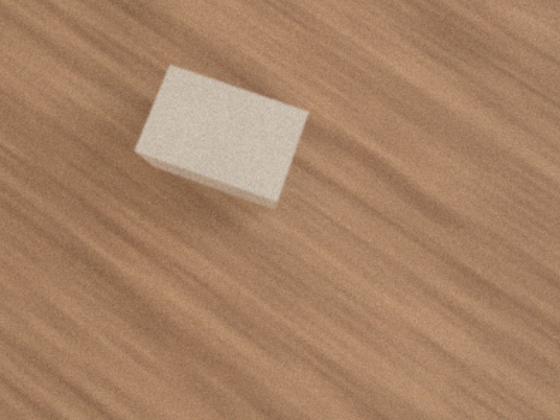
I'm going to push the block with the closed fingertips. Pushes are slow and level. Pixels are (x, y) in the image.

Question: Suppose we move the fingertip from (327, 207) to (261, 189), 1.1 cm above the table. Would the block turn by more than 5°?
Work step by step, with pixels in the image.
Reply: In the image, it goes mostly left.
The center of mass is at (225, 141).
The push's line passes below the center of mass.
Pushing left, below the center of mass, turns it clockwise.
Answer: Yes.
